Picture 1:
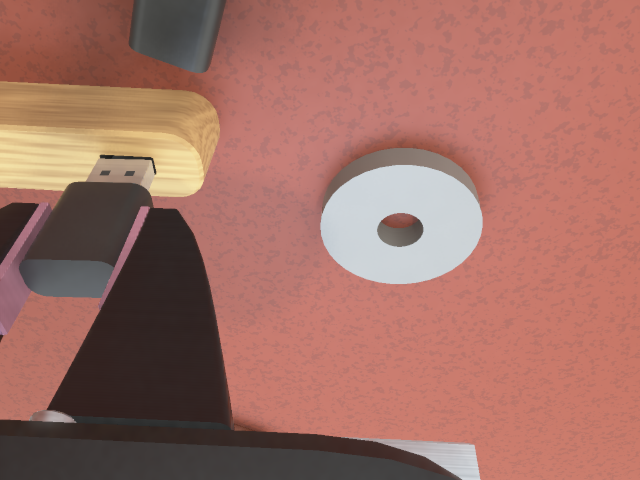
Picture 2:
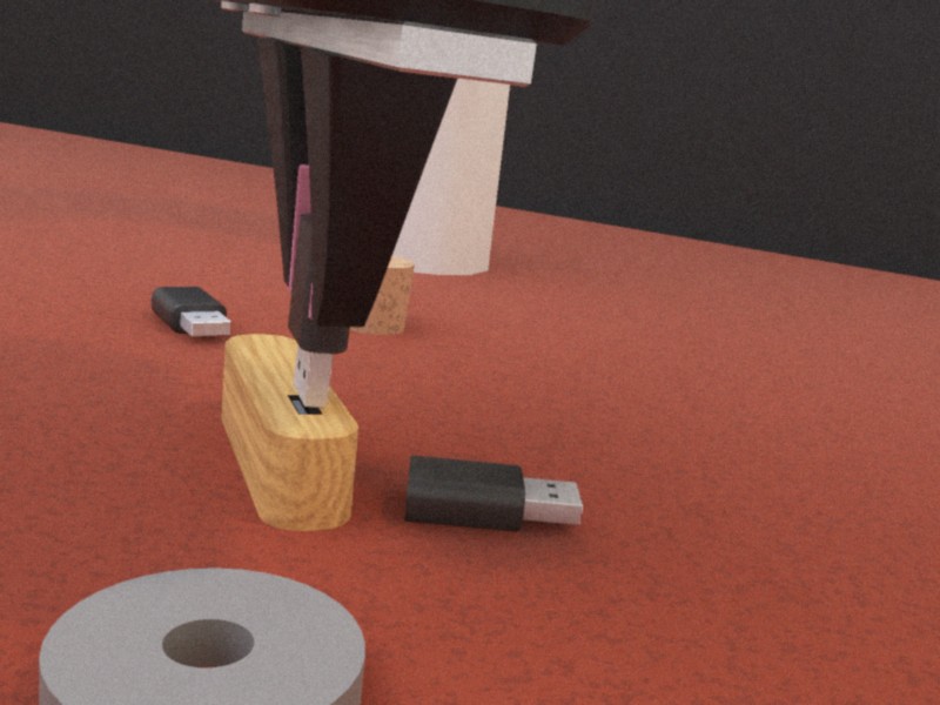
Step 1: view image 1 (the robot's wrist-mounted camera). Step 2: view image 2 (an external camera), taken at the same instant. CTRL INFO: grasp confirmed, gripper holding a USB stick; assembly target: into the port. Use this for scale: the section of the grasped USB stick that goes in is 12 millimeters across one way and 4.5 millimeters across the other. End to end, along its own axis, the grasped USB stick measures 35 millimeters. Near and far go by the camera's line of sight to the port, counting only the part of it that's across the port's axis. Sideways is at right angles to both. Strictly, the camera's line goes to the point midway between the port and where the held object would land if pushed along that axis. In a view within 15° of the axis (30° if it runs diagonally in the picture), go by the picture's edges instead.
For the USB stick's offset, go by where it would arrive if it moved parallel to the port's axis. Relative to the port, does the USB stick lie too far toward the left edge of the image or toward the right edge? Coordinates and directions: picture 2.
It lies too far toward the right edge.

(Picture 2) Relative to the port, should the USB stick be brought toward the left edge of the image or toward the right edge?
It should be brought toward the left edge.

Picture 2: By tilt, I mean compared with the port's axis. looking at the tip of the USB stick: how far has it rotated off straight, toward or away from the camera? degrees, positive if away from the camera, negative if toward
+2°

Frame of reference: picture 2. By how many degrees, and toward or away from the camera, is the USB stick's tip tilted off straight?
2 degrees, away from the camera.

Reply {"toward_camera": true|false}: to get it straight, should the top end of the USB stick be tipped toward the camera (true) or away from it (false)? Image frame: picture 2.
{"toward_camera": false}

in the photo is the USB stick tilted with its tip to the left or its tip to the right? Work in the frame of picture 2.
left

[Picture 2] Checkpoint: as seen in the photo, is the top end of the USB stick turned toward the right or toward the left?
right

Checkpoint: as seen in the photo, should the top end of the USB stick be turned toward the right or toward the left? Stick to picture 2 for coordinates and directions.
left
